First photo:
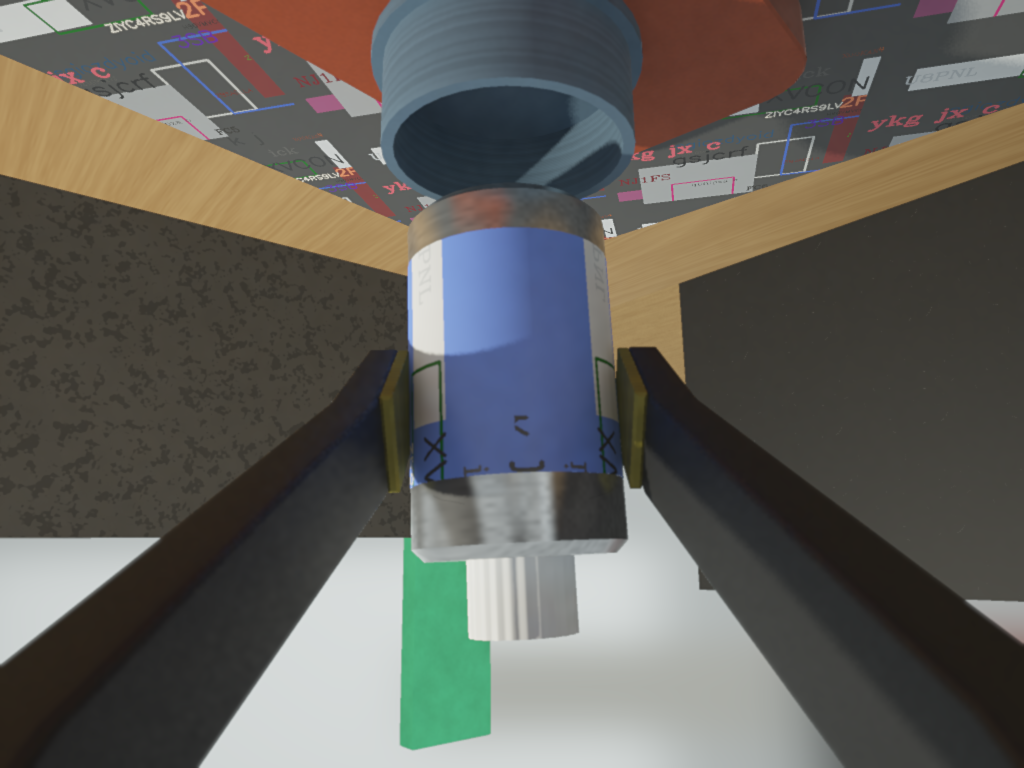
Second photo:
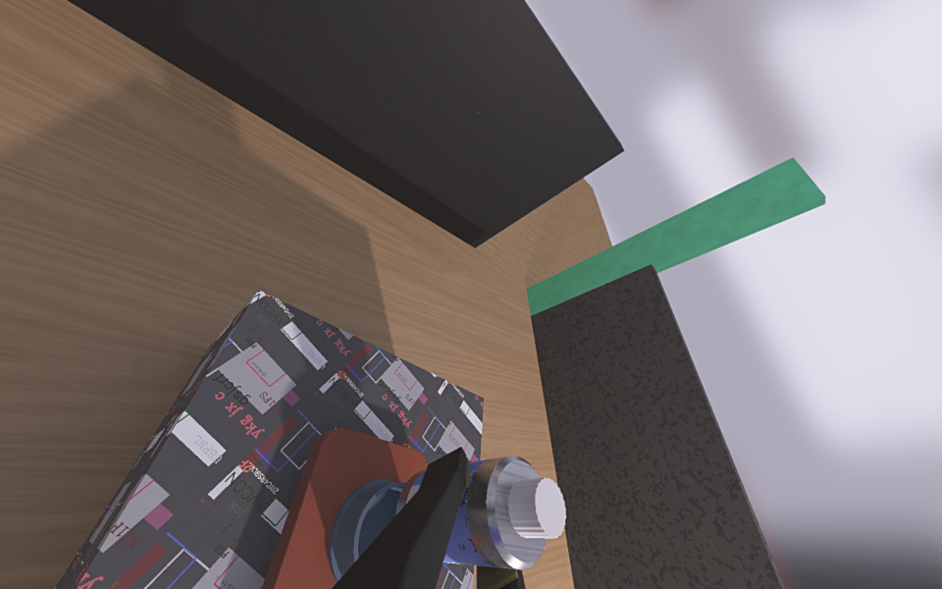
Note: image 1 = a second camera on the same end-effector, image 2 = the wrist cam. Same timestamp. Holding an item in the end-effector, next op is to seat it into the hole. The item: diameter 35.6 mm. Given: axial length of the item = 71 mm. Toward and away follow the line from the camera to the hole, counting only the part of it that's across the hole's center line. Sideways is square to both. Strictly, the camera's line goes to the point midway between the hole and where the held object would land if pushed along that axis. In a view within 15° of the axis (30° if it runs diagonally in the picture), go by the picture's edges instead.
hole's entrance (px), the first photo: (508, 155)
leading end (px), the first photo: (505, 225)
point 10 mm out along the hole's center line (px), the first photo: (509, 210)
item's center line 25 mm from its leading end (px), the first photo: (511, 356)
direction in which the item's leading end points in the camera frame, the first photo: [-0.05, -0.97, 0.24]
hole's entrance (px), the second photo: (397, 535)
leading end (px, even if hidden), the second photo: (425, 512)
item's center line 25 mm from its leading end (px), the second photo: (461, 510)
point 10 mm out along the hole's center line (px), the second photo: (410, 536)
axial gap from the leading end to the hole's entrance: 6.3 mm
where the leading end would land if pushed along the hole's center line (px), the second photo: (417, 512)
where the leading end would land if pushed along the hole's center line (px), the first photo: (504, 194)
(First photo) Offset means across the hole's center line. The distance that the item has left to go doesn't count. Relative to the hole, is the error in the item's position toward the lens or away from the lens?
Away from the lens
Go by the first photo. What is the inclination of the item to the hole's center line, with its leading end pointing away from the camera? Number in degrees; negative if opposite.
1
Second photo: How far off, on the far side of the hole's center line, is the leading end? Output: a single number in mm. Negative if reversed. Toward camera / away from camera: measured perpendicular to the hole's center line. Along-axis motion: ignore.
10.4
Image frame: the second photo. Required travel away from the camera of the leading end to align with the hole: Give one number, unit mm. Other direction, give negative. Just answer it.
-10.4
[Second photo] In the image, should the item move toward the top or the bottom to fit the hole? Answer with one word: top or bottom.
bottom
